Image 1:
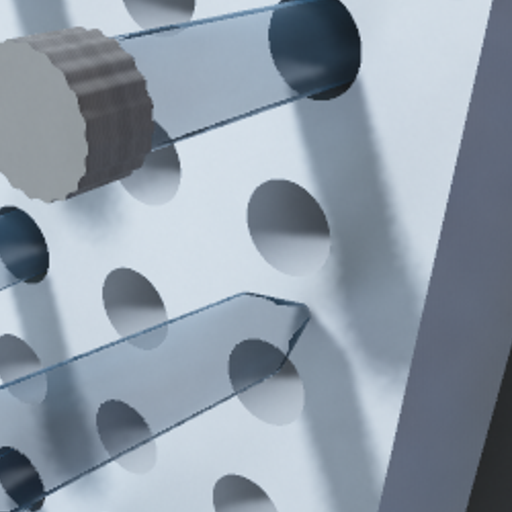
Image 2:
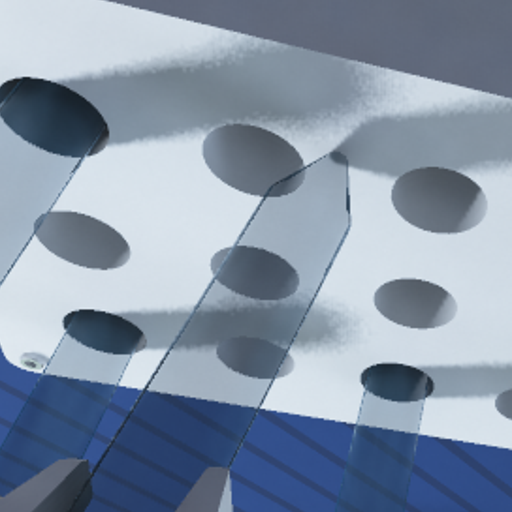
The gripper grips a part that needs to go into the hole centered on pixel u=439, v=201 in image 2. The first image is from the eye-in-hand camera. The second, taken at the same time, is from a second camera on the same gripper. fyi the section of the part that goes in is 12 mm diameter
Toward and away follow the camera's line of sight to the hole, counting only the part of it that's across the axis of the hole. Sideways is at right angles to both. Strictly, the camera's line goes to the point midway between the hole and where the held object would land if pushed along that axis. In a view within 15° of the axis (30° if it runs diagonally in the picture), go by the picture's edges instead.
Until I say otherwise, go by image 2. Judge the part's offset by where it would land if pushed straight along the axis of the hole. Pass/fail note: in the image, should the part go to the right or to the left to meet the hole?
To the right

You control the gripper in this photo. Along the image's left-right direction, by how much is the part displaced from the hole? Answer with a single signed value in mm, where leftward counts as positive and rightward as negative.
+15.9 mm

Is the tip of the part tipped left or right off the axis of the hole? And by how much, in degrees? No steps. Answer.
8° right

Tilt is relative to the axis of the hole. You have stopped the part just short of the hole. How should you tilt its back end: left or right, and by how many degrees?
Right, 8°

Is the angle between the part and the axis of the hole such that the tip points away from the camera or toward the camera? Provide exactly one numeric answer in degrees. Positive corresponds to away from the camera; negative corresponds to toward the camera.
-3

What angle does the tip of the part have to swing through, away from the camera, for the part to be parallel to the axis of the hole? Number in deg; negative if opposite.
+3

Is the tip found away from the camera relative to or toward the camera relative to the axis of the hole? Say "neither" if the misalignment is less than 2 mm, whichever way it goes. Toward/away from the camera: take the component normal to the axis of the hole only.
toward

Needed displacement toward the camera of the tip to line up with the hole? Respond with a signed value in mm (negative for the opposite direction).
-3.7
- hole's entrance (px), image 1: (265, 382)
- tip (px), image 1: (302, 313)
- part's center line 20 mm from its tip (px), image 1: (204, 357)
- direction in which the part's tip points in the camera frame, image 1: [0.47, -0.13, 0.87]
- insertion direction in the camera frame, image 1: [0.46, -0.28, 0.84]
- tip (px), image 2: (338, 159)
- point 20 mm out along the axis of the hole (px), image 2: (417, 306)
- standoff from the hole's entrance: 0.4 mm
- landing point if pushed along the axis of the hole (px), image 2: (338, 157)
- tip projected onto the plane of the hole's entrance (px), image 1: (303, 312)

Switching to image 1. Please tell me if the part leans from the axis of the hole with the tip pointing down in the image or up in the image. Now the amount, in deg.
7° down

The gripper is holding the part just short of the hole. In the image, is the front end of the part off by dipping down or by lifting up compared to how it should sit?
down
